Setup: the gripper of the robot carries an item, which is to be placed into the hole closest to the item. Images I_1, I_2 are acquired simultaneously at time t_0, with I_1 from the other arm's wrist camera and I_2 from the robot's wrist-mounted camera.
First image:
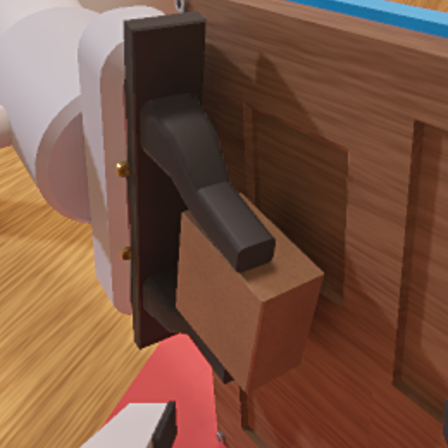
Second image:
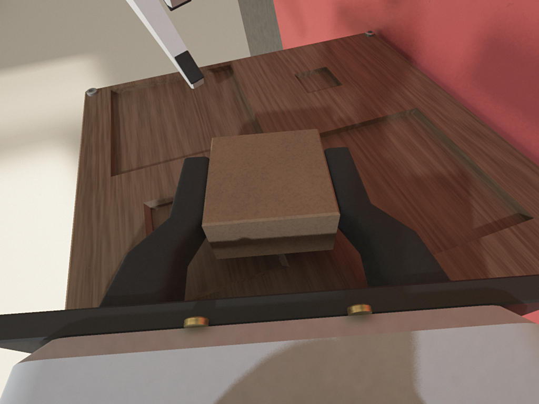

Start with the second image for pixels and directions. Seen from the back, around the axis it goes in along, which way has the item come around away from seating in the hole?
Clockwise

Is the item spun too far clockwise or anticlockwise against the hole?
clockwise

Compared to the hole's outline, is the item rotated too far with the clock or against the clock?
with

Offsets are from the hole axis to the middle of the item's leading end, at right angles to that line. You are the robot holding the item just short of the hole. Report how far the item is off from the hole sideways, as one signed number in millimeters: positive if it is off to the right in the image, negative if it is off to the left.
+24.1 mm

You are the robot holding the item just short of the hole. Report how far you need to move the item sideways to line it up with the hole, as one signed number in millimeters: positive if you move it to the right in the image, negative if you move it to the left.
-24.1 mm

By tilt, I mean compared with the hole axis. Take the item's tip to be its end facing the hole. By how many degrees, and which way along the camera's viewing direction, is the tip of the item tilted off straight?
3° toward the camera

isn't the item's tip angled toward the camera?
yes
